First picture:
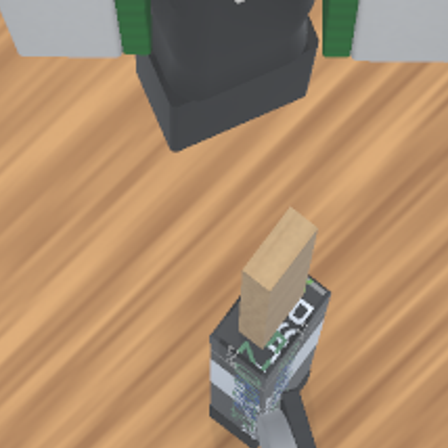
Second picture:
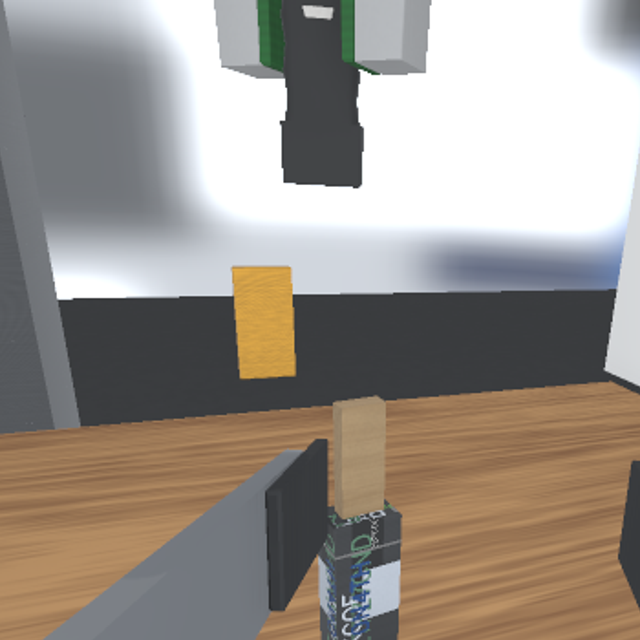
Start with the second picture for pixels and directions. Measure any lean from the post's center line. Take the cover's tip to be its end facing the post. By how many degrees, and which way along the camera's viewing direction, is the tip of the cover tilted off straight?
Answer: 3° away from the camera
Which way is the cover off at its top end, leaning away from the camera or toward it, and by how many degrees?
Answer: Toward the camera, 3°
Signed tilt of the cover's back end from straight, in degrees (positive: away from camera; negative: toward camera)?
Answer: -3°
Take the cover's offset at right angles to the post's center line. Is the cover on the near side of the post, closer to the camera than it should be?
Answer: No
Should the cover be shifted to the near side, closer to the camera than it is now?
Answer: Yes
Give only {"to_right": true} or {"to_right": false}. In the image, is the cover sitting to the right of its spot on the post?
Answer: {"to_right": false}
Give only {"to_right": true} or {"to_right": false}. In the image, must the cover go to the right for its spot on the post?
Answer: {"to_right": true}
